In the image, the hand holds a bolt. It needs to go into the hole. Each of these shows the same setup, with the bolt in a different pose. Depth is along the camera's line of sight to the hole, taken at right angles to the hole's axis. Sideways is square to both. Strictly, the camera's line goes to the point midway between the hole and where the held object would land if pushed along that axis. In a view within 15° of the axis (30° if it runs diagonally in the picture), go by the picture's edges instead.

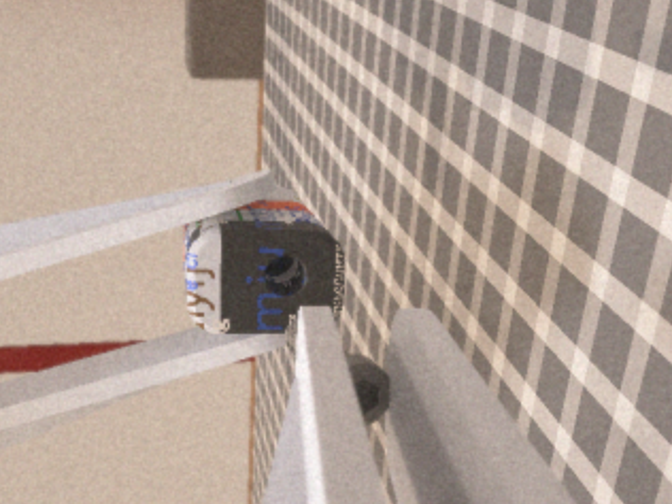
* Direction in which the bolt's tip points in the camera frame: [-0.29, -0.34, 0.90]

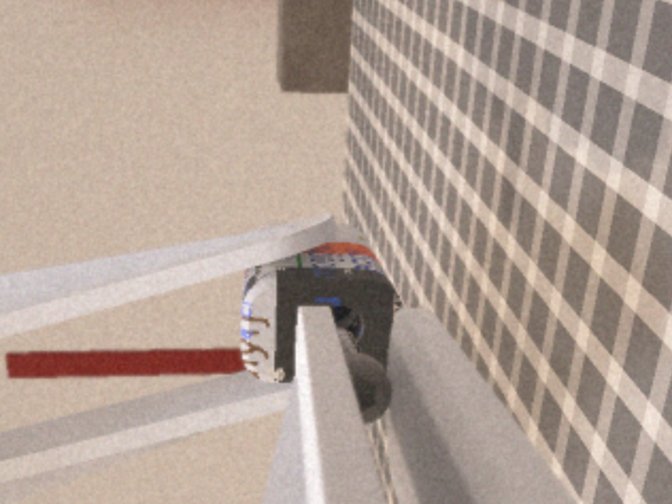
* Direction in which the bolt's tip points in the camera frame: [-0.06, -0.27, 0.96]

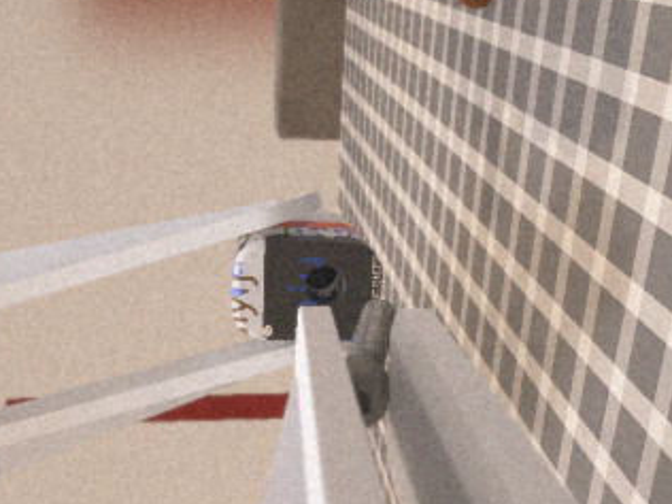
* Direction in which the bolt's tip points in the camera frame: [0.18, -0.47, 0.86]

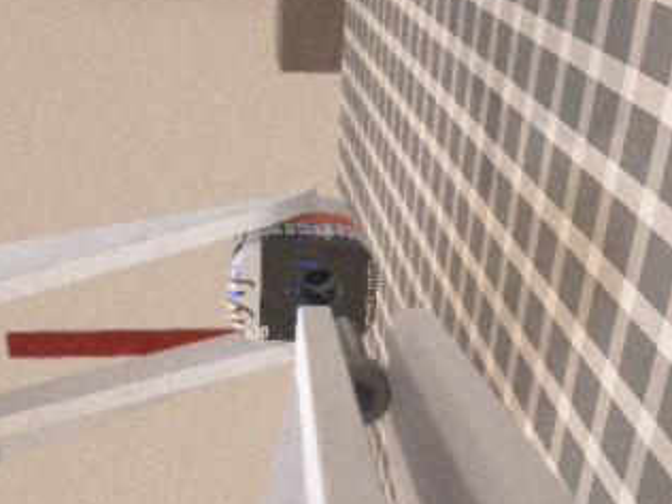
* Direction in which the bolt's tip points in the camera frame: [-0.05, -0.35, 0.94]

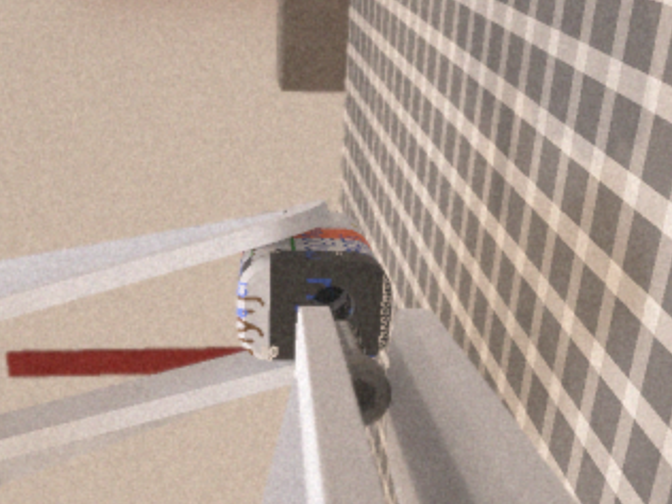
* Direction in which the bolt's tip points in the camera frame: [-0.05, -0.33, 0.94]

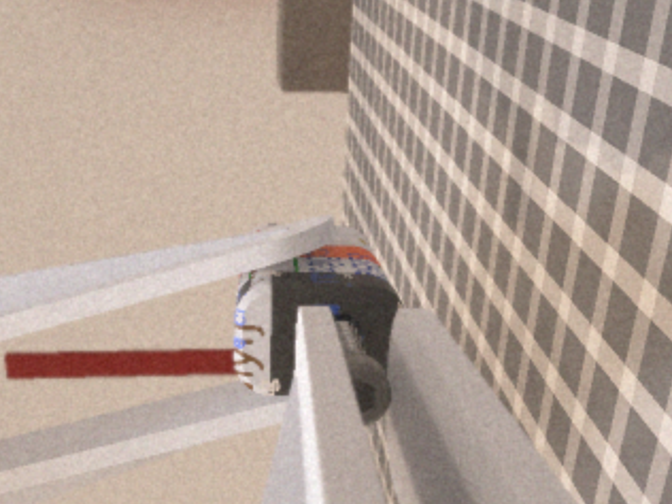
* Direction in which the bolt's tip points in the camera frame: [-0.05, -0.32, 0.94]

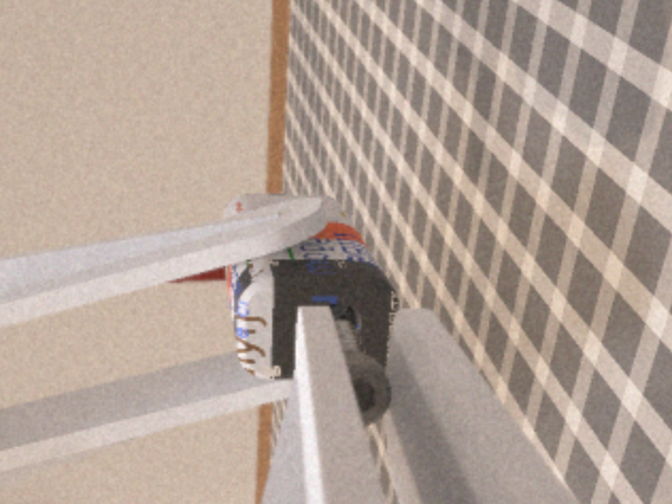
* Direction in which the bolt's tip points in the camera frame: [-0.05, -0.33, 0.94]

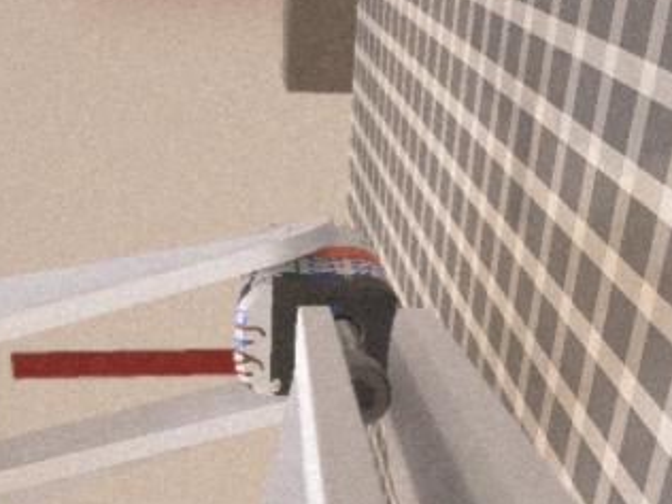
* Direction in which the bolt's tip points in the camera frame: [-0.05, -0.33, 0.94]
